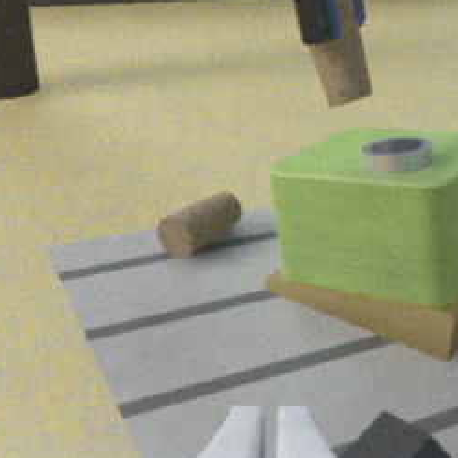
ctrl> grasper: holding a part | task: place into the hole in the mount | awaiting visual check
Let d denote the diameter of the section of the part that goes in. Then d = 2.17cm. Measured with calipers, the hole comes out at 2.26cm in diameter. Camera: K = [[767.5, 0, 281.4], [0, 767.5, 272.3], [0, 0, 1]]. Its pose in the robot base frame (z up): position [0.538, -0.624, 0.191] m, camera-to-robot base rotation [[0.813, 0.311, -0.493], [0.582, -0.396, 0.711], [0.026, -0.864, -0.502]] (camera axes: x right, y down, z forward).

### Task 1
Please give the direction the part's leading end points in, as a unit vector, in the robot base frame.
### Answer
[0.46, -0.12, -0.88]
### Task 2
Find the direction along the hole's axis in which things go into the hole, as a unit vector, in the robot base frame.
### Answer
[0.19, 0.00, -0.98]
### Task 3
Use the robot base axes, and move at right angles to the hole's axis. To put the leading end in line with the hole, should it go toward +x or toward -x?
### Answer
+x
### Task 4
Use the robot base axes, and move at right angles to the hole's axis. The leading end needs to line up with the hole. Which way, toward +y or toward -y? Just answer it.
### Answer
+y
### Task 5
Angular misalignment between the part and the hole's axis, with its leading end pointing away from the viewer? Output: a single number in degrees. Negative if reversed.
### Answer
-15
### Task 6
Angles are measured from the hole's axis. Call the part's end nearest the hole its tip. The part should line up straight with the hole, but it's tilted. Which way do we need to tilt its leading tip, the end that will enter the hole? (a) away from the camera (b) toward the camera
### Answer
a
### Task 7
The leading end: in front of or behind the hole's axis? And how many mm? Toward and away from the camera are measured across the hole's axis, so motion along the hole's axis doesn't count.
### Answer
Can't tell exactly from this view: somewhere between 3.0 mm in front and 9.0 mm behind. I'd look again from closer, or from another side.
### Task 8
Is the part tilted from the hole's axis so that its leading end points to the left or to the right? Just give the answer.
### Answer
right
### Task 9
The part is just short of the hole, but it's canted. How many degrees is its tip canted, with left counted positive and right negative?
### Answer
-11°
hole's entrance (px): (396, 146)
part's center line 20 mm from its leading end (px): (338, 53)
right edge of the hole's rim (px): (423, 143)
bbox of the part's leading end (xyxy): [329, 94, 372, 107]
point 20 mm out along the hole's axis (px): (393, 98)
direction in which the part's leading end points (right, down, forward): [0.28, 0.95, 0.13]
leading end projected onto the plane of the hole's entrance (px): (355, 149)
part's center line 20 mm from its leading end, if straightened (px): (346, 51)
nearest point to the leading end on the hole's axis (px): (393, 97)
